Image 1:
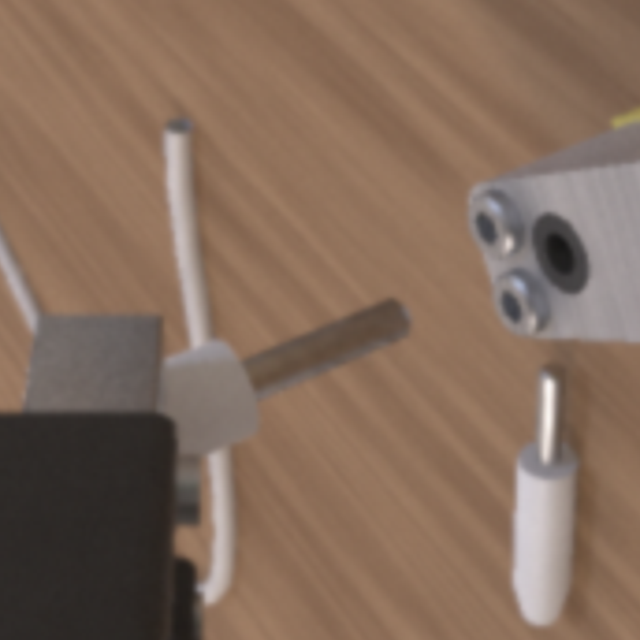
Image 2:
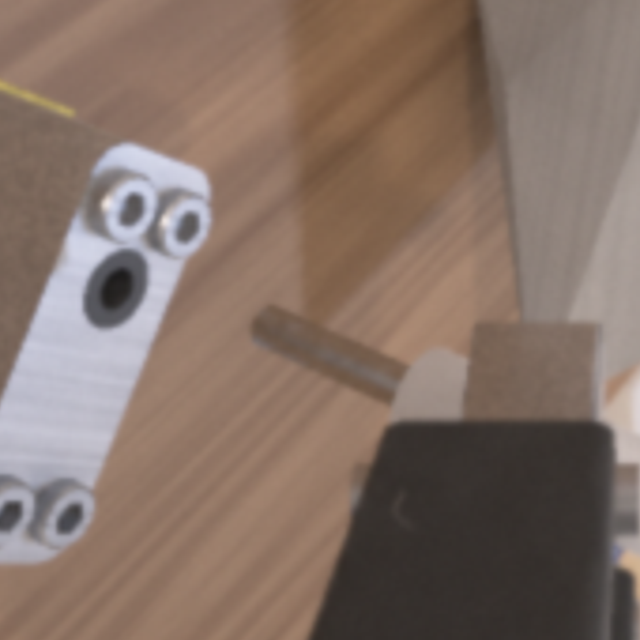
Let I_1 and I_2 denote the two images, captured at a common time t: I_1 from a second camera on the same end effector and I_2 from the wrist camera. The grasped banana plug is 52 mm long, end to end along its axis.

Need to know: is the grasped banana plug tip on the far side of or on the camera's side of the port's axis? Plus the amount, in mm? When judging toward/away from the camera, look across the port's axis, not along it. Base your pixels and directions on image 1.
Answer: 3 mm to the far side
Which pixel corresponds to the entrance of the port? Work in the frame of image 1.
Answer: (560, 253)
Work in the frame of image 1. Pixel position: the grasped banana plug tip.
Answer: (402, 315)
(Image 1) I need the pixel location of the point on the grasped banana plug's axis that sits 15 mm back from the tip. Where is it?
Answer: (262, 375)
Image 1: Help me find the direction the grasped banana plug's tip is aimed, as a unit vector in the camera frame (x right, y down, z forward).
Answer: [0.87, -0.36, 0.34]
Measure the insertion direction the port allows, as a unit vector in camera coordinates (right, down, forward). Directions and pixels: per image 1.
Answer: [0.87, -0.36, 0.34]
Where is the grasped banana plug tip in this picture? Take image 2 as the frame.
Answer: (261, 323)
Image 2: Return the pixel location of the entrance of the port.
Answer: (116, 289)
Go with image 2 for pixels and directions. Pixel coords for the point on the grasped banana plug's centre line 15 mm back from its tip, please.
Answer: (394, 383)
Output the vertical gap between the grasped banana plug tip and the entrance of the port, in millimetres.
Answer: 16
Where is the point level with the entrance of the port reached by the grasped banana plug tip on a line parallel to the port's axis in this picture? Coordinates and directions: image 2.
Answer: (127, 262)
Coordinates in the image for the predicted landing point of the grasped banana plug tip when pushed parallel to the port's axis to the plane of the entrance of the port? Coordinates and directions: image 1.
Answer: (543, 254)
